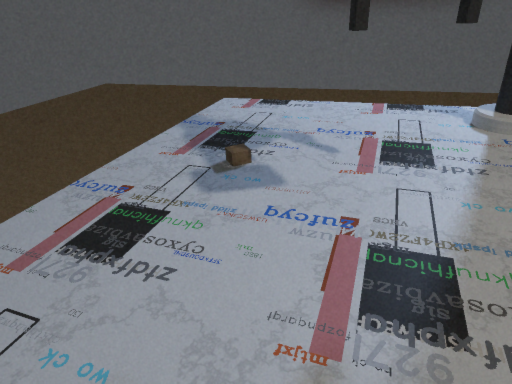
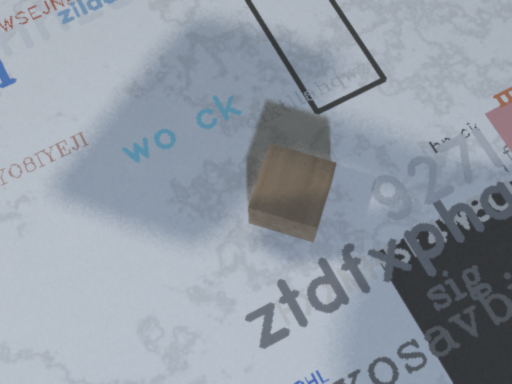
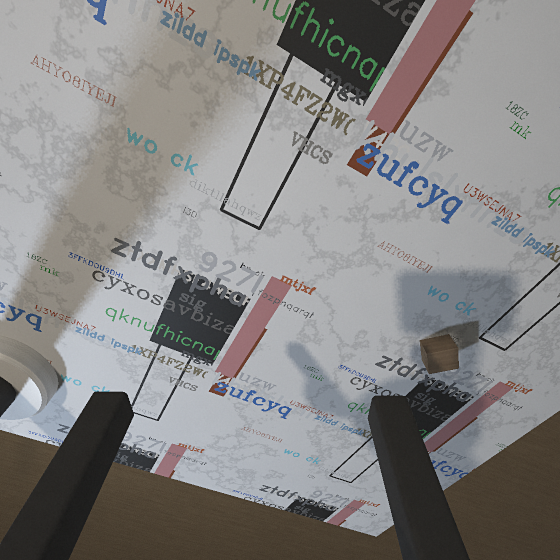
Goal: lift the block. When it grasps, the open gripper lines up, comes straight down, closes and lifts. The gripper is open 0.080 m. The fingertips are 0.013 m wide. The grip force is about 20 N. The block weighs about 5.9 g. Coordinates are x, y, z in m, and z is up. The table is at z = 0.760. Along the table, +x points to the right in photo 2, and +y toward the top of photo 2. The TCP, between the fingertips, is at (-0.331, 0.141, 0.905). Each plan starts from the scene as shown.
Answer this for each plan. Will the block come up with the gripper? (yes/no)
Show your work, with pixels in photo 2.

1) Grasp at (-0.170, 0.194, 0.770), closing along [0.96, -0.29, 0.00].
Open fingertips: (171, 180) and (396, 244)
Their height above the table: 0.010 m
Way in: clear.
The fingers overlap it by 0.007 m from their tips.
Width at the pads: 0.023 m
Once gripped, the pads press on it head-on.
Weight: about 5.9 g
Center of mass: (291, 193), 0.009 m horizontally from the middle of where it's gripped
The pads can hold that.
Answer: yes

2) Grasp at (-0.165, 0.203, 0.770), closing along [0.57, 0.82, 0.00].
Open fingertips: (227, 282) and (356, 102)
Their height above the table: 0.010 m
Way in: clear.
The fingers overlap it by 0.006 m from their tips.
Width at the pads: 0.027 m
Once gripped, the pads press on it about 10° from head-on.
Weight: about 5.9 g
Center of mass: (291, 193), 0.000 m horizontally from the middle of where it's gripped
The pads can hold that.
Answer: yes

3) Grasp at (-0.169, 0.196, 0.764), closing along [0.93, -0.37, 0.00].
Open fingertips: (180, 174) and (394, 254)
Their height above the table: 0.004 m
Way in: clear.
The fingers overlap it by 0.013 m from their tips.
Width at the pads: 0.024 m
Once gripped, the pads press on it head-on.
Weight: about 5.9 g
Center of mass: (291, 193), 0.008 m horizontally from the middle of where it's gripped
The pads can hold that.
Answer: yes
